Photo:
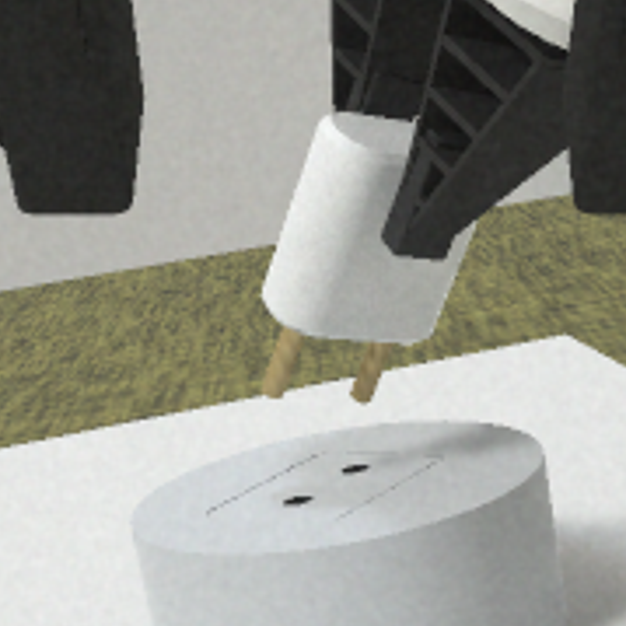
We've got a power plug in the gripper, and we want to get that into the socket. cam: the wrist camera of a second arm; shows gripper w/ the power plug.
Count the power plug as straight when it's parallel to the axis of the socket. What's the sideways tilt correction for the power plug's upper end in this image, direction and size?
Left, 27°
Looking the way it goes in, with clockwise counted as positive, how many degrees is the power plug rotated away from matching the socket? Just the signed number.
+29
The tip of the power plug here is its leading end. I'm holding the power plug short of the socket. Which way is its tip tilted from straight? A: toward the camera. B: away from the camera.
B
